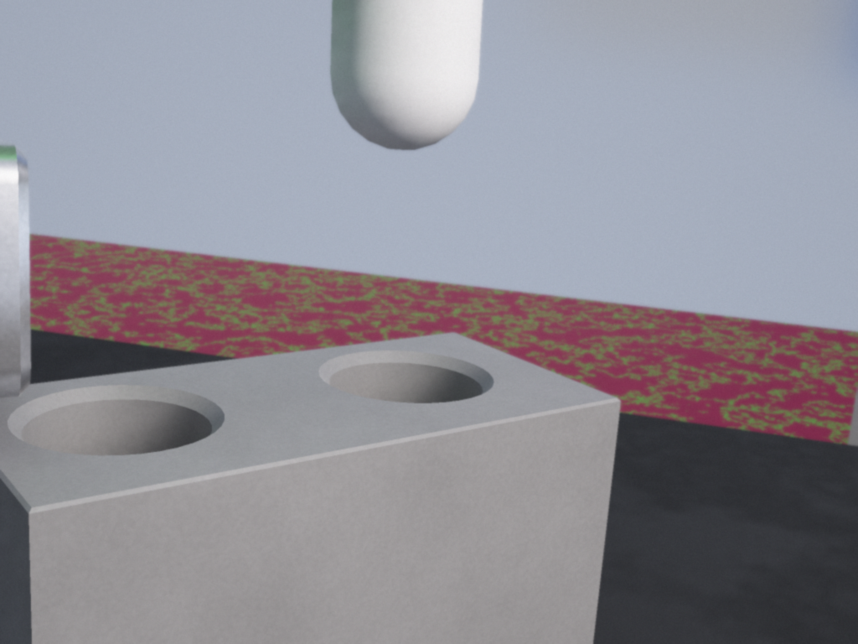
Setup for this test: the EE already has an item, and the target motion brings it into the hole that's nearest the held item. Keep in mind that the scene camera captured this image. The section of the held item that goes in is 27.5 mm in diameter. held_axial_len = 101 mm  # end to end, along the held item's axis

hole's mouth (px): (406, 374)
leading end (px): (401, 149)
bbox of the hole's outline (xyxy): [329, 353, 483, 399]
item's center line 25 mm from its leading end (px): (406, 11)
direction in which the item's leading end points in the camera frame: [-0.04, 0.98, 0.21]
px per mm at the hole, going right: 5.2
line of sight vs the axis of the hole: 73°
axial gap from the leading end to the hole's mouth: 42.8 mm
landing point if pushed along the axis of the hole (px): (388, 367)
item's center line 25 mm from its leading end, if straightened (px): (409, 11)
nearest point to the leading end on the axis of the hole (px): (420, 152)
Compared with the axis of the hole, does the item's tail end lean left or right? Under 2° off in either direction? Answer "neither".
neither
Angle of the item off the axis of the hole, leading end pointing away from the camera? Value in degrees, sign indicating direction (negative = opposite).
-2
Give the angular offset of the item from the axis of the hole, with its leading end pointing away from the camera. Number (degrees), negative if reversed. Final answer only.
-2
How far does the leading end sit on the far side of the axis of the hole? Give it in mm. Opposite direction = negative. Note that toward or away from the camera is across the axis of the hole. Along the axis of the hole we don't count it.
4.3
